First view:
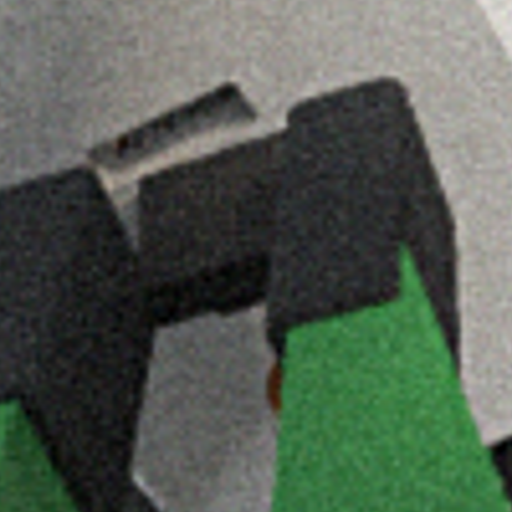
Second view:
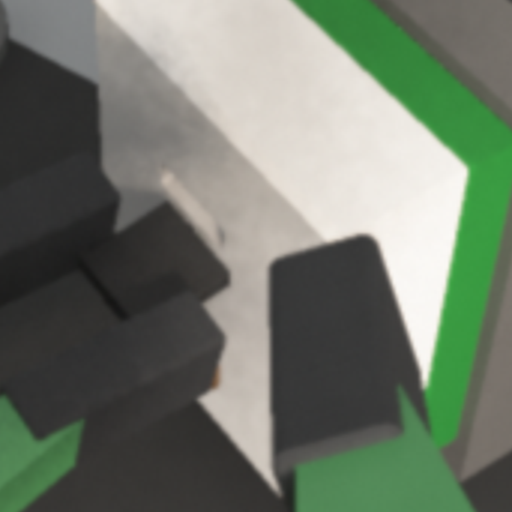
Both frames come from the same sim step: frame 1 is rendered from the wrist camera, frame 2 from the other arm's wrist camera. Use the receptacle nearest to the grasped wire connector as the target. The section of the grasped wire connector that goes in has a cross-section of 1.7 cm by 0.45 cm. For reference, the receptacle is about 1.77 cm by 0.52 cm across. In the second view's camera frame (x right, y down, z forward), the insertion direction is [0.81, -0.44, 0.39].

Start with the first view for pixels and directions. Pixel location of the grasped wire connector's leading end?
(225, 165)

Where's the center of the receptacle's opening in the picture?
(169, 137)

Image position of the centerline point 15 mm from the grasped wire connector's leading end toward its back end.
(230, 264)

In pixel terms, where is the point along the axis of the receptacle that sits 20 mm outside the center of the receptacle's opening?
(150, 258)

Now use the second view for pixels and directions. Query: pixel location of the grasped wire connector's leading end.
(199, 242)

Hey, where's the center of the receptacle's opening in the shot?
(192, 206)

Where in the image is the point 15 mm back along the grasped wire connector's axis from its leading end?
(124, 291)

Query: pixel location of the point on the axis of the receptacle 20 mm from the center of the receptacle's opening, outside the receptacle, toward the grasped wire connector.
(86, 260)

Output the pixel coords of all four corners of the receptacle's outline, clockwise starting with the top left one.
(161, 162), (224, 230), (223, 251), (161, 183)

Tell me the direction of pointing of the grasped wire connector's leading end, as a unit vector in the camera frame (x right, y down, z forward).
[0.78, -0.54, 0.33]

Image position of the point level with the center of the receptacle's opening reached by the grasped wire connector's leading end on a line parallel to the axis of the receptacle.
(203, 239)

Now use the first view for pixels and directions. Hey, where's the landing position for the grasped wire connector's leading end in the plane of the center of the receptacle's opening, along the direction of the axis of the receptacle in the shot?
(225, 161)

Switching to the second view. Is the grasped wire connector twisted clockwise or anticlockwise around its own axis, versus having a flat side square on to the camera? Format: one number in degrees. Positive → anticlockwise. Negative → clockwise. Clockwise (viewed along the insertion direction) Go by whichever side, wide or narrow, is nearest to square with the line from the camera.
22

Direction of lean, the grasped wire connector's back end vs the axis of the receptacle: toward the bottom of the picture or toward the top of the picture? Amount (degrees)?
down, 6°

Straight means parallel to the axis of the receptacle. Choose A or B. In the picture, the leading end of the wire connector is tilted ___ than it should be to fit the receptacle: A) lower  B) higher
B

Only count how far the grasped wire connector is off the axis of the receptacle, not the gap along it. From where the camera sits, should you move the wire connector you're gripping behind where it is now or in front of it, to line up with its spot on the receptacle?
In front

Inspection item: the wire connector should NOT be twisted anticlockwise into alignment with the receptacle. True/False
False

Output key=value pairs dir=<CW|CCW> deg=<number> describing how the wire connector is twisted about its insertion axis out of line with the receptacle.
dir=CW deg=10

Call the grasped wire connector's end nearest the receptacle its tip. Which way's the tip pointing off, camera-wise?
Toward the camera.

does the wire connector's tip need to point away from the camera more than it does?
yes

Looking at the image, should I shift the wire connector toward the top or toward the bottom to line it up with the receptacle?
Shift it toward the top of the image.

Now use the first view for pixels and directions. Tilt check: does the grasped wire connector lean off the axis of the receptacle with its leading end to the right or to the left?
left
